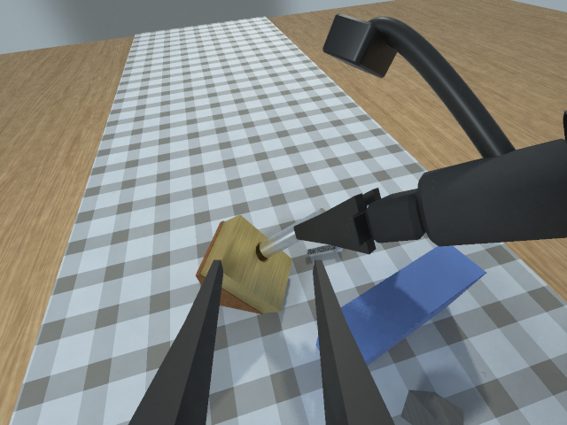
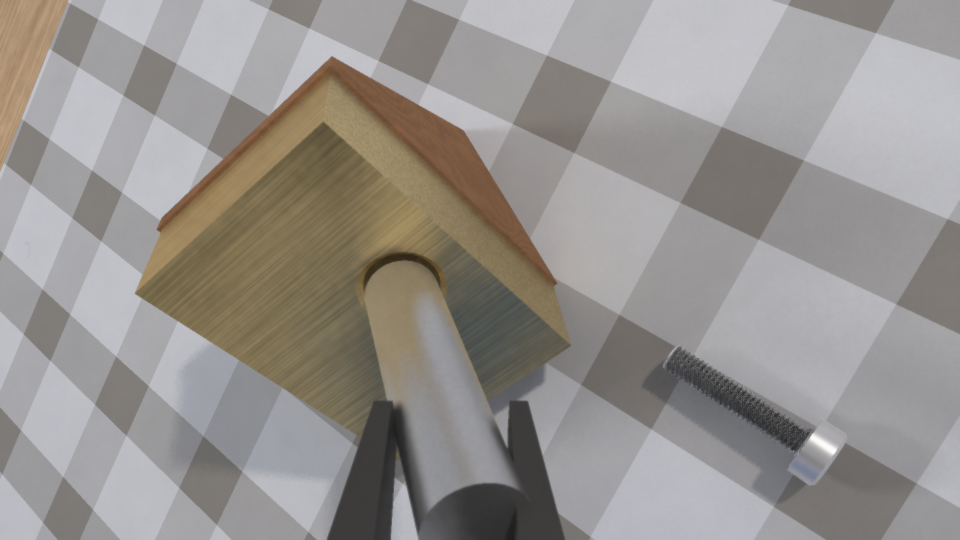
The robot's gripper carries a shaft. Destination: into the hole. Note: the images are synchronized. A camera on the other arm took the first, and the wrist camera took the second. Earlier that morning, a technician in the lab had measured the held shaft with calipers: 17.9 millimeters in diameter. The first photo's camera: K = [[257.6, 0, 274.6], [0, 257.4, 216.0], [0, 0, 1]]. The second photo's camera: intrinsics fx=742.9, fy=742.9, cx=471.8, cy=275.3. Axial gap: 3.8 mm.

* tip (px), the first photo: (265, 250)
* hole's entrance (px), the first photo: (263, 252)
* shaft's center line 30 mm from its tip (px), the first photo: (287, 237)
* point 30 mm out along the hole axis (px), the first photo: (284, 245)
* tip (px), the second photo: (401, 294)
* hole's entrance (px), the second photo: (402, 289)
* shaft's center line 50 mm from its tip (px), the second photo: (442, 421)
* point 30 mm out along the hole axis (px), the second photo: (405, 375)
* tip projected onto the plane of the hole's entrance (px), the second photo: (401, 284)
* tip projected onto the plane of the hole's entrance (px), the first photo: (262, 250)
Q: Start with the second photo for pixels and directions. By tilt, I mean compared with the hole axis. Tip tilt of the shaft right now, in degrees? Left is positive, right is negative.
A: +8°
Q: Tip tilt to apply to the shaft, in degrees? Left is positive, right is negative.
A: -8°
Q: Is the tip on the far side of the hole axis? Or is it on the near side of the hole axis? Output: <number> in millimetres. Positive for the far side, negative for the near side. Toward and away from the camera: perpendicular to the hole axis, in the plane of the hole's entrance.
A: -1
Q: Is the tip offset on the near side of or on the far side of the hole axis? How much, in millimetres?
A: near side, 1 mm
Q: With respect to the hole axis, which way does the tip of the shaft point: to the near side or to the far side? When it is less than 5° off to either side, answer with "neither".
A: far side
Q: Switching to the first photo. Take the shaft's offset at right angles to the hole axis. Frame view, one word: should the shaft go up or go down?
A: down
